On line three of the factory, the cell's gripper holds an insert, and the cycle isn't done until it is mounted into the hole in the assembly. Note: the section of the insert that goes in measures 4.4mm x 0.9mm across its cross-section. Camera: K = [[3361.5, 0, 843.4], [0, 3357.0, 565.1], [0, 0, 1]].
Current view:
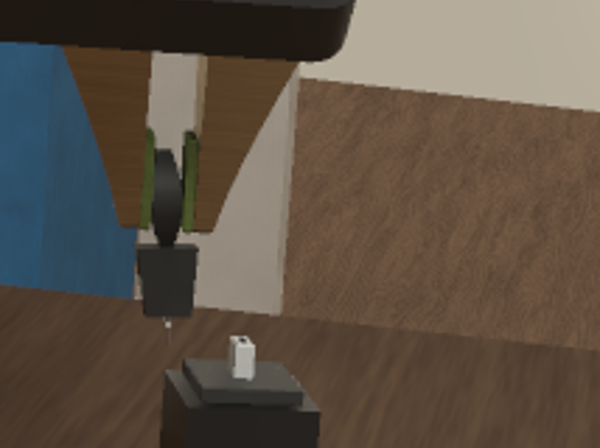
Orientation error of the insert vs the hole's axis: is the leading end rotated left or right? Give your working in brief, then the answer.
Leading end at (168, 345)
30 mm back along its center line: (164, 187)
If it were straight, that would be at (178, 190)
The difference has a component of 14.2 px left
At about 5.43 px/mm, that's 14.2 / 5.43 = 2.6 mm
Its rear end leans asin(2.6 / 30) = 5° that way, so its leading end points right
Answer: Right
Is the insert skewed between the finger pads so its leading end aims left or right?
Right
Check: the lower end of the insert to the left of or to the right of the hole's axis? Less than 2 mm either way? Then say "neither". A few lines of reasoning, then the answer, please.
Leading end at (168, 345), hole at (242, 340)
Gap along the axis ≈ 0.4 mm
Pushed straight in, it lands at (167, 347)
Its miss has a component of 73.9 px left
Scale that way ≈ 5.3 px/mm
Offset = 73.9 / 5.3 = 13.9 mm
Answer: Left
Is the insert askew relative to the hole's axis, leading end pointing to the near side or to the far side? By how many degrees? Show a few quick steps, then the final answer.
If it were straight, the insert would be seen about 77° from end-on
It's seen about 84° from end-on
Its rear end leans 84 - 77 = 7° to the far side, so its leading end points to the near side
Answer: Near side, 7 degrees
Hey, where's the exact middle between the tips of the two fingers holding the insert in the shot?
(164, 225)
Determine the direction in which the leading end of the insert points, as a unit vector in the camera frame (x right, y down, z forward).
[-0.01, 0.98, 0.18]
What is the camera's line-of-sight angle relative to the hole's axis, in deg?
77 degrees
